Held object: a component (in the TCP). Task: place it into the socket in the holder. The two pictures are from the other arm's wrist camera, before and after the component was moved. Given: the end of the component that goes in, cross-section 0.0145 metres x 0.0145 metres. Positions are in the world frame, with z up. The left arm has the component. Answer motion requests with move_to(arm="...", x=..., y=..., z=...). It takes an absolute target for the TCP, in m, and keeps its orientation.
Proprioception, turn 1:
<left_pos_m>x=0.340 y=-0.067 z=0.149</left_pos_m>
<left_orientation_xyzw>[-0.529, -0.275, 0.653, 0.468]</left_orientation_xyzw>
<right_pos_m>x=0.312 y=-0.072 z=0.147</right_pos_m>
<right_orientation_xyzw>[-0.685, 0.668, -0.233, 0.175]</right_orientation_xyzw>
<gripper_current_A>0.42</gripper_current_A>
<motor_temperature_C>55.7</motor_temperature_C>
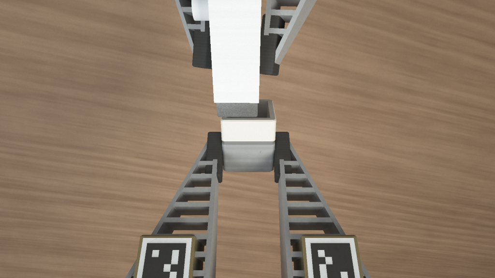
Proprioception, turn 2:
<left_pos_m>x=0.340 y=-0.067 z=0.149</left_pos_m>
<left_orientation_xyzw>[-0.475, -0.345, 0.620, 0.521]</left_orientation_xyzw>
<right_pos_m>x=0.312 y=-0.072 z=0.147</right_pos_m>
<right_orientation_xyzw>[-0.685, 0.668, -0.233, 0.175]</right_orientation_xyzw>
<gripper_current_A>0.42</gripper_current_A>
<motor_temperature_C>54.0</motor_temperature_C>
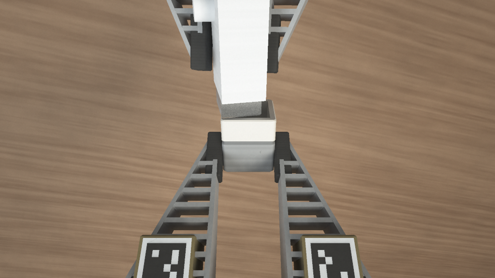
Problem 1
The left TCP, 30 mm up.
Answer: move_to(arm="left", x=0.340, y=-0.067, z=0.179)
